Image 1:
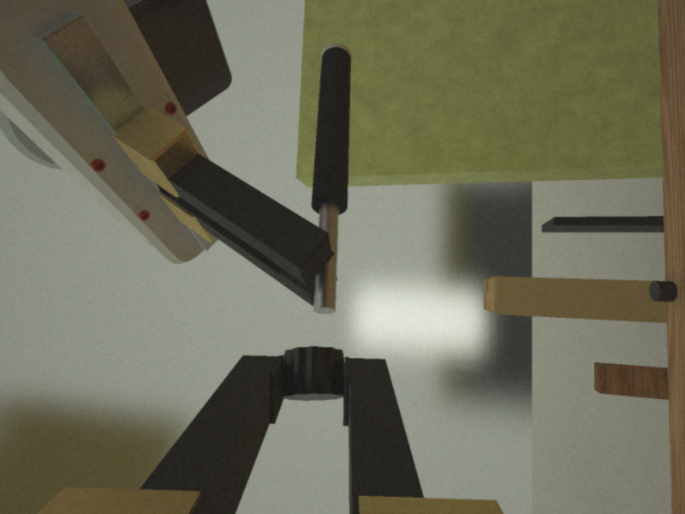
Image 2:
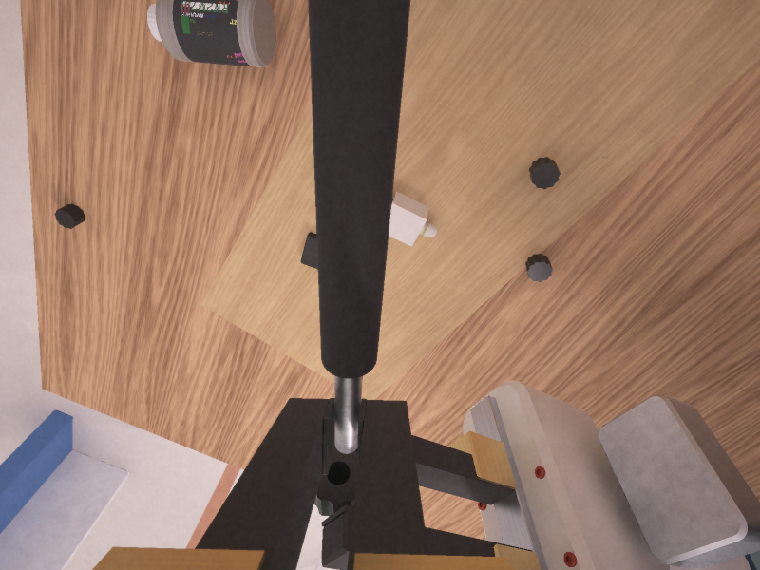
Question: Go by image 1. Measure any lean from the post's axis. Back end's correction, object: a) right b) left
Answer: b

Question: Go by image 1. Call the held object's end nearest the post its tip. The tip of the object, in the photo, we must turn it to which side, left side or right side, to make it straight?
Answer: right

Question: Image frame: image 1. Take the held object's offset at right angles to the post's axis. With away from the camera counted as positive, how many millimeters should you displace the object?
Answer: -2.8 mm

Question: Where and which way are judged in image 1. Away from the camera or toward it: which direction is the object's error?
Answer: Away from the camera.

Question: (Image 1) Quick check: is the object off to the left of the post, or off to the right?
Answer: It's off to the left.

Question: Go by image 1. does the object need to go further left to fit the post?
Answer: no

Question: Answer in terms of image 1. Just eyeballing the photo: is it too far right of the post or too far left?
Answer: It's too far left.
